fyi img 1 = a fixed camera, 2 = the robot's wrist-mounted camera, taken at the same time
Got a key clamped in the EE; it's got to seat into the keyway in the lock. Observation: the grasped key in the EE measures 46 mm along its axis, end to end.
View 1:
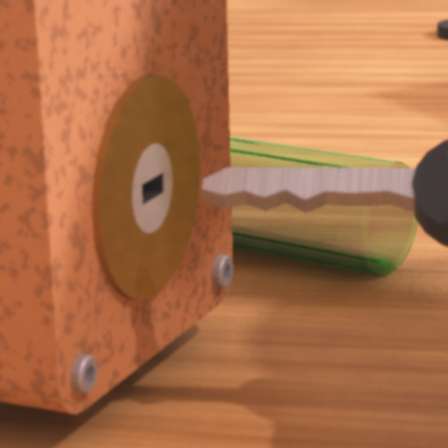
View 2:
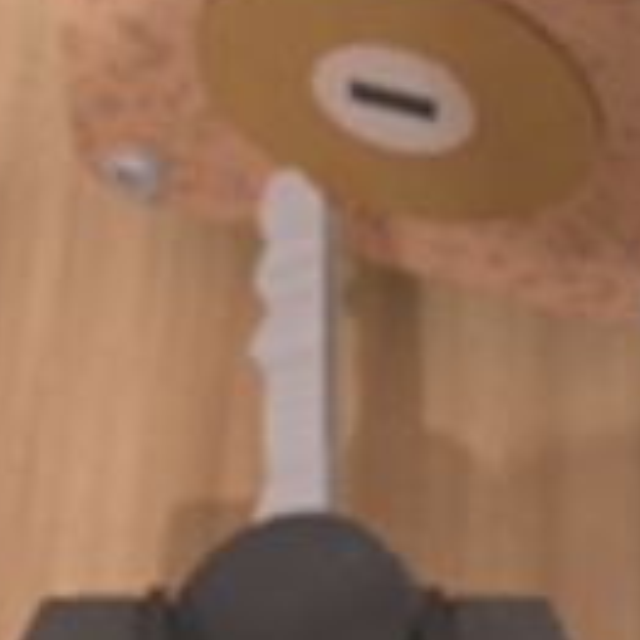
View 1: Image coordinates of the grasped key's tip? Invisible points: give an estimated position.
(203, 190)
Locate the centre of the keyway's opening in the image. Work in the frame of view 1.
(152, 188)
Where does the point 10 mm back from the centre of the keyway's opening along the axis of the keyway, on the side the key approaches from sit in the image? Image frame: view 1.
(219, 195)
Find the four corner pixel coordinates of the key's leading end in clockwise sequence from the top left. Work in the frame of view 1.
(203, 178), (205, 192), (203, 202), (201, 188)
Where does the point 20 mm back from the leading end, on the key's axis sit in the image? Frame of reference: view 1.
(356, 191)
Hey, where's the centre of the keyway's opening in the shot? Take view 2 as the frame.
(393, 100)
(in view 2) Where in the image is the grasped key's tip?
(291, 180)
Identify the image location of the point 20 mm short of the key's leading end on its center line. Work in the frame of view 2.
(291, 430)
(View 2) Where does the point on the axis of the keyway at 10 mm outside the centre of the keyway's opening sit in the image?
(355, 212)
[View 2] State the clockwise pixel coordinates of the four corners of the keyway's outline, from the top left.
(350, 77), (438, 99), (436, 122), (350, 100)
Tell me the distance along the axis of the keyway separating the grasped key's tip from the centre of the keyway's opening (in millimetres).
10
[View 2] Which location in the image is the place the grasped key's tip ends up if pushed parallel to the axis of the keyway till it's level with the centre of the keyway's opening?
(331, 69)
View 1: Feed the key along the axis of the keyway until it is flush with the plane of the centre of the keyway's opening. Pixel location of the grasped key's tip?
(136, 184)
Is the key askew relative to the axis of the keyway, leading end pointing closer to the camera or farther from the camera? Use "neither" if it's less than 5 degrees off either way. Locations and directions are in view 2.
neither
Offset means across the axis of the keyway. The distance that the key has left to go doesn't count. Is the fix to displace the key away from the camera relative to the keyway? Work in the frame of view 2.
Yes
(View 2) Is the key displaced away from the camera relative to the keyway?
No
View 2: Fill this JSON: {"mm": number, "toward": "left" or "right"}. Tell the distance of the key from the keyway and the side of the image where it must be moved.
{"mm": 5, "toward": "right"}
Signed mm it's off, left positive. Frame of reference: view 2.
5 mm
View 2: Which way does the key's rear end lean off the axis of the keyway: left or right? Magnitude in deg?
16 degrees right
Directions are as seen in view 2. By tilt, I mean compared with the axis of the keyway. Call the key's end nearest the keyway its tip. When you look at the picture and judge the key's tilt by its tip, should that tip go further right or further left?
The tip should go further right.
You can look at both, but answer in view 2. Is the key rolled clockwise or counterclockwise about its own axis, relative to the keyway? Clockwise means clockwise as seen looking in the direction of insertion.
Counterclockwise
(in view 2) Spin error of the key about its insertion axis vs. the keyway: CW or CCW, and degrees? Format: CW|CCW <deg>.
CCW 29
